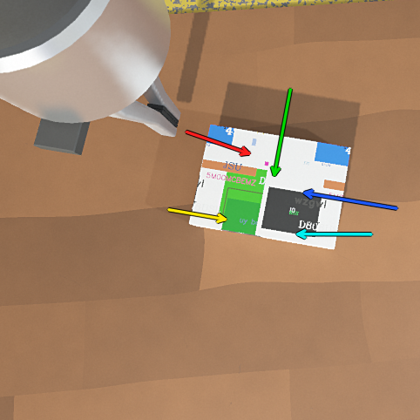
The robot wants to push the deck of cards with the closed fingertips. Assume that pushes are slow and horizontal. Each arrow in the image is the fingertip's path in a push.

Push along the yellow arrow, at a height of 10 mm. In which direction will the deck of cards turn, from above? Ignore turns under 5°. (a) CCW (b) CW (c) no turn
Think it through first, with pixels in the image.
The push goes from [168, 209] to [225, 219].
In the image, it goes mostly right.
The center of mass is at [272, 187].
The push's line passes below the center of mass.
Pushing right, below the center of mass, turns it counterclockwise.
Answer: a
